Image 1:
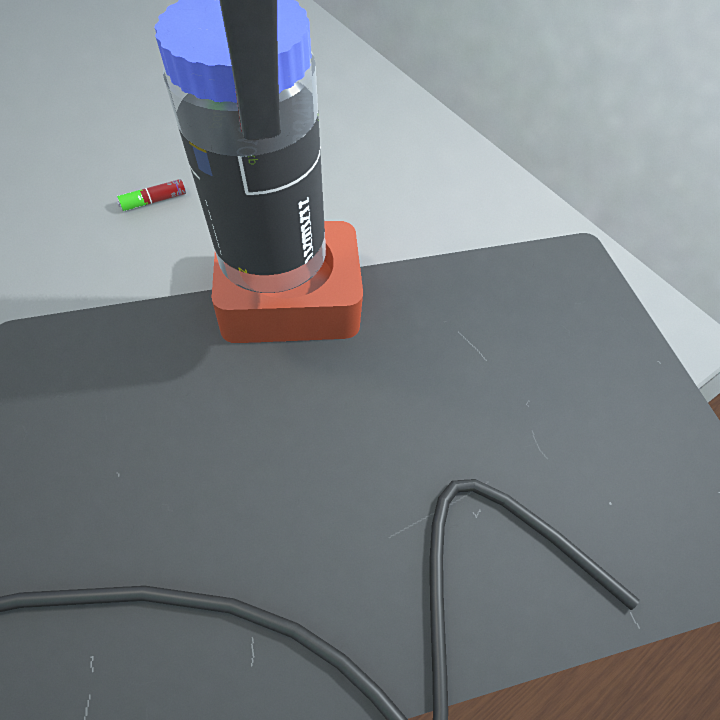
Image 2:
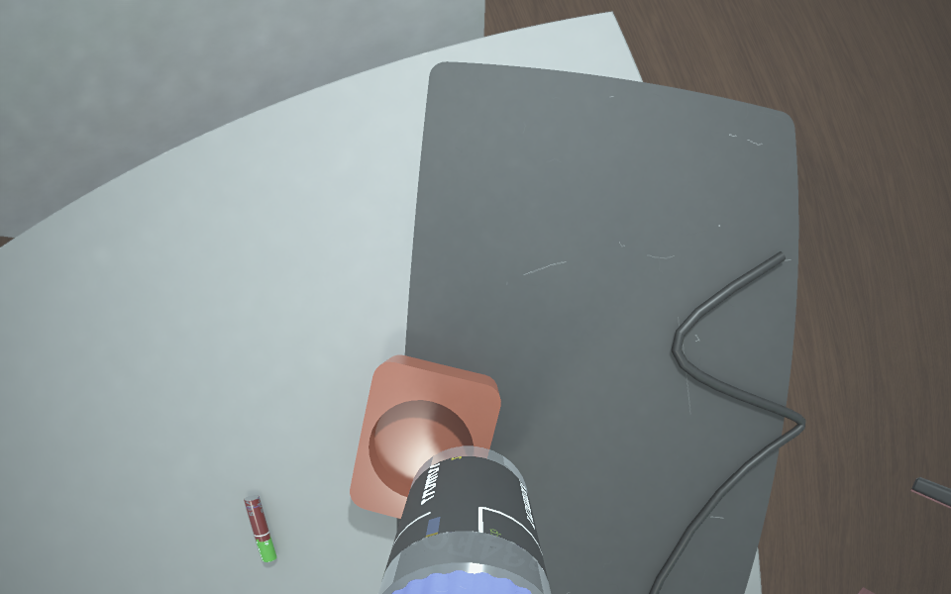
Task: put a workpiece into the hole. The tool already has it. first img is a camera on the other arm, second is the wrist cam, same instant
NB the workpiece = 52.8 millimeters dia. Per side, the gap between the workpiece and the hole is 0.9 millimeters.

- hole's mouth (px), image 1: (286, 261)
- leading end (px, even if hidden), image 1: (272, 254)
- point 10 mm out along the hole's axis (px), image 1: (285, 249)
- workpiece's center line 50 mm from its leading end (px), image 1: (258, 171)
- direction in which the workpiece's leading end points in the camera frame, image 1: [-0.01, 0.53, 0.85]
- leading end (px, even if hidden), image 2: (468, 498)
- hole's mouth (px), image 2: (420, 451)
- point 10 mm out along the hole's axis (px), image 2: (418, 457)
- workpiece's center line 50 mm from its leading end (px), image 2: (466, 556)
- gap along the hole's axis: 34.3 mm
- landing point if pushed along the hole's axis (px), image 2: (469, 472)
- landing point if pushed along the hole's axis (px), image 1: (277, 298)

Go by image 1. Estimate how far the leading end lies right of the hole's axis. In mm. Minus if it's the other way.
-6.8

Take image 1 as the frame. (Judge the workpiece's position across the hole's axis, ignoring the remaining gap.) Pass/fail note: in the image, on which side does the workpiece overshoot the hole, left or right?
Left

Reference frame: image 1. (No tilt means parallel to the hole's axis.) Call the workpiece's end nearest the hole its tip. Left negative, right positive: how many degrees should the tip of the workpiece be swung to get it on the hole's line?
-3°

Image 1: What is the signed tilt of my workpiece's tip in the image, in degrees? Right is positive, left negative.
3°

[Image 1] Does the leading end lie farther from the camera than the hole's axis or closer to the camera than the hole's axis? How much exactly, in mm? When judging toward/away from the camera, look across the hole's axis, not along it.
closer, 26.5 mm

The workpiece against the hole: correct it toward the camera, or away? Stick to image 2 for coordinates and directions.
toward the camera

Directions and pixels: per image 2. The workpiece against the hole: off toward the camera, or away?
away
